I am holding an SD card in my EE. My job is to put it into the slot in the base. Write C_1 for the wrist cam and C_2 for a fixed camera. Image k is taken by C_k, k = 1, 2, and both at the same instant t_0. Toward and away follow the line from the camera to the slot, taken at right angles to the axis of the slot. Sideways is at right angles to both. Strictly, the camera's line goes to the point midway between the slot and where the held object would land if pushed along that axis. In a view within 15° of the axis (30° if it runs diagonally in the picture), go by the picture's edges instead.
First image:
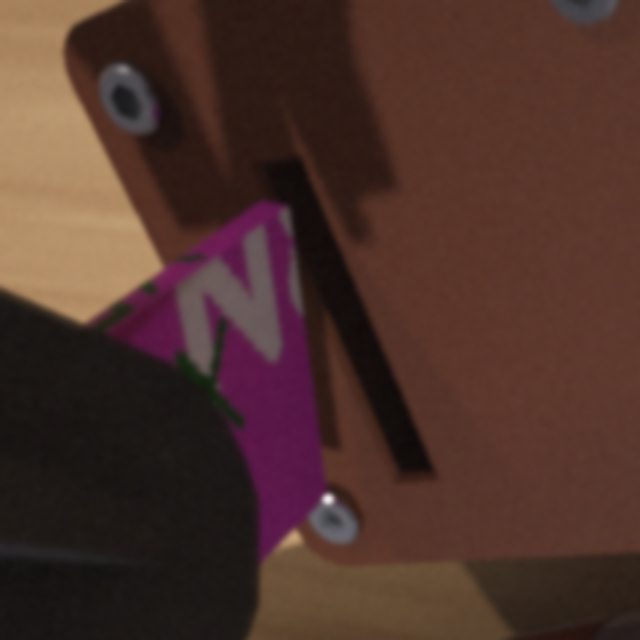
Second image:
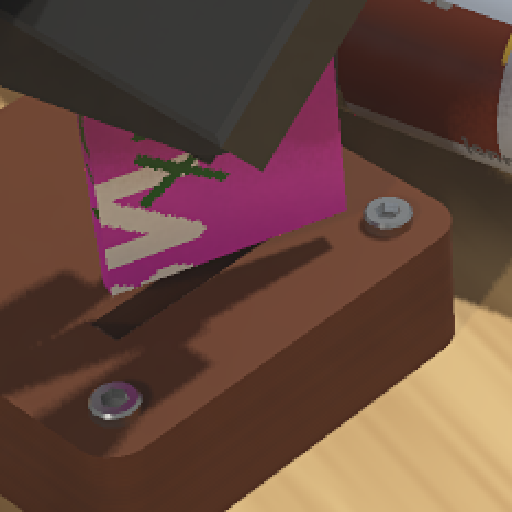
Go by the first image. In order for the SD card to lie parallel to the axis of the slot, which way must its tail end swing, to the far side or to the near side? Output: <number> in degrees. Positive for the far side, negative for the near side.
+1

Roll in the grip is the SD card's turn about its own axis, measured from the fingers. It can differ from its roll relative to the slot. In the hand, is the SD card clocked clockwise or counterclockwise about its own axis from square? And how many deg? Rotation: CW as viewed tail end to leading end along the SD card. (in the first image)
19 degrees clockwise

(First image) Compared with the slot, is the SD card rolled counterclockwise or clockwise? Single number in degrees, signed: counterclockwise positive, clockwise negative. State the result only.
-19

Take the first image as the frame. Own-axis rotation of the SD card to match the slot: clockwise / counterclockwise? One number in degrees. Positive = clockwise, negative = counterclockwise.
-19

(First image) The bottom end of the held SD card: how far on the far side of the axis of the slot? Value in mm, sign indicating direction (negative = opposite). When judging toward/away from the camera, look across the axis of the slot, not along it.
+2.9

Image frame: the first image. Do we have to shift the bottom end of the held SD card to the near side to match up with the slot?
Yes
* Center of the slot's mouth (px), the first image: (351,331)
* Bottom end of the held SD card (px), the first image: (298,358)
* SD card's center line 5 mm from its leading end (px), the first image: (262,389)
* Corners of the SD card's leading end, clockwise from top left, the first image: (263,200), (289,205), (328,494), (305,489)
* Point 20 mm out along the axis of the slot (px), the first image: (202,470)
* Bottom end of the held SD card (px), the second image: (227,247)
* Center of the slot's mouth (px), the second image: (205,260)
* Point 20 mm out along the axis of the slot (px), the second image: (188,94)
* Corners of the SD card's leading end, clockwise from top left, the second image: (103,284), (337,199), (347,211), (112,297)
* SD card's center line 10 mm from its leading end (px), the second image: (217,166)
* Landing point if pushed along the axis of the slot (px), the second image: (229,273)
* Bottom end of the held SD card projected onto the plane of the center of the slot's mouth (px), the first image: (319,338)
